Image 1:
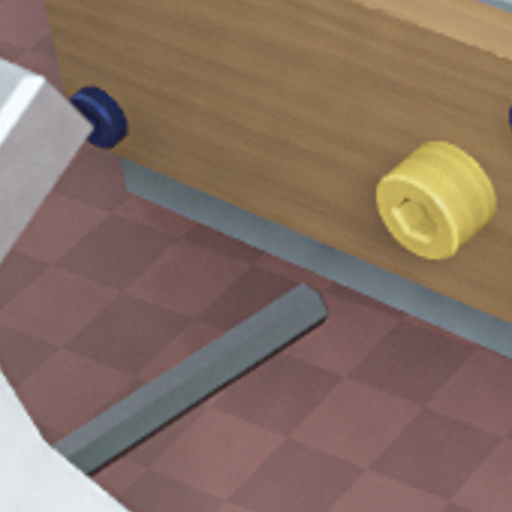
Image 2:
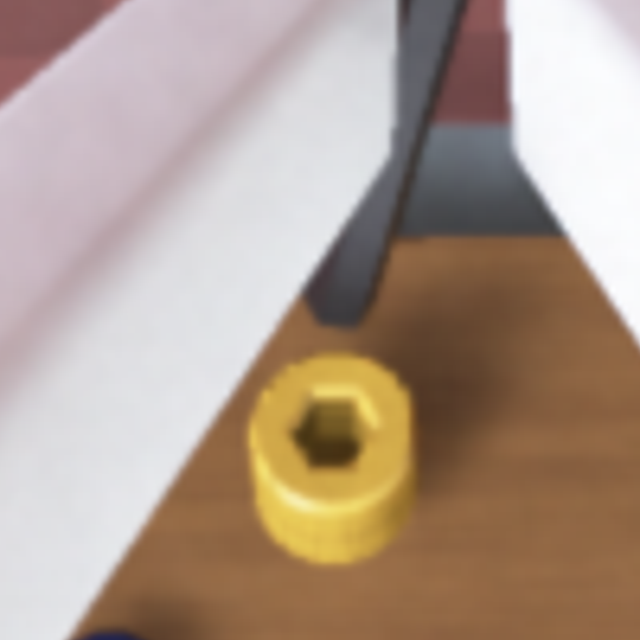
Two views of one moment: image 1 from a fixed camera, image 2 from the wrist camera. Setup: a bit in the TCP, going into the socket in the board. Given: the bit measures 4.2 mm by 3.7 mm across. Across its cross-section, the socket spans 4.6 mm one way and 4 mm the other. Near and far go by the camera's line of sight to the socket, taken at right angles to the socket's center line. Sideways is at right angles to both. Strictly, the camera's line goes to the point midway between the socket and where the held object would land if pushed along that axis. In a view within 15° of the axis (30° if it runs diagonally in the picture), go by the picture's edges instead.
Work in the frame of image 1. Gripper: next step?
Tilt the bit's tail end 8° toward the bottom of the picture and 8° nearer to the camera, pivoting on its leading end. Then guide it straight in.
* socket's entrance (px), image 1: (414, 219)
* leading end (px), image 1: (315, 301)
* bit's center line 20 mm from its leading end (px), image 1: (132, 421)
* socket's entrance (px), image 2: (334, 427)
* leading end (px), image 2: (337, 299)
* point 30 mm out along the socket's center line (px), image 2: (318, 123)
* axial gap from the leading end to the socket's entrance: 13.4 mm
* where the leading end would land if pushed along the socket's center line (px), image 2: (343, 426)
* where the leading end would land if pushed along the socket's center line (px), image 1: (410, 218)

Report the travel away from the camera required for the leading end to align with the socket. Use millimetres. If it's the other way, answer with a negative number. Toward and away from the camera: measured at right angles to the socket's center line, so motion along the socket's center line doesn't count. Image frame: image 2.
0.0

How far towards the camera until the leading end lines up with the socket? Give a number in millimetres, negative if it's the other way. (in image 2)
0.0
